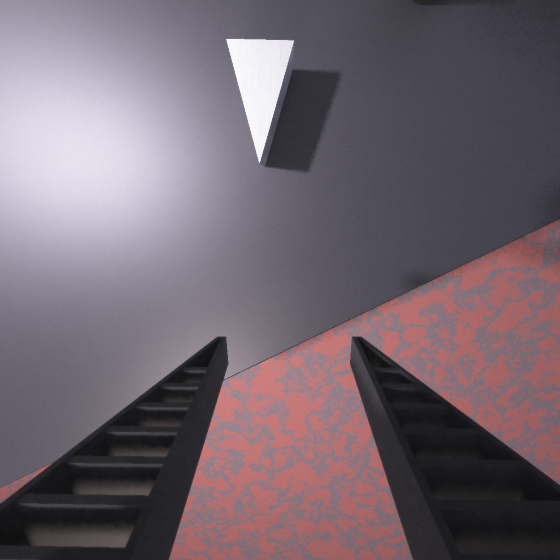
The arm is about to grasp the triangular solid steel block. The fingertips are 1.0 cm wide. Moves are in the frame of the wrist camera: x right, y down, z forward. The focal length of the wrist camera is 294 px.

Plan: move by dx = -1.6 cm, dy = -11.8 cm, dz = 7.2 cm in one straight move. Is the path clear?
Yes.

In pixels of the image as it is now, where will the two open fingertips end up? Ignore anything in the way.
[221, 116] and [292, 114]

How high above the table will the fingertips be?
4.0 cm

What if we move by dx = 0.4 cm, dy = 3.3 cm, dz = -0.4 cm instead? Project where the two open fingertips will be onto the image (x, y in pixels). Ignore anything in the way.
[237, 455] and [366, 456]

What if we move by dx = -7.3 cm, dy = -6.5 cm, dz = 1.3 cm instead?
[41, 169] and [148, 167]
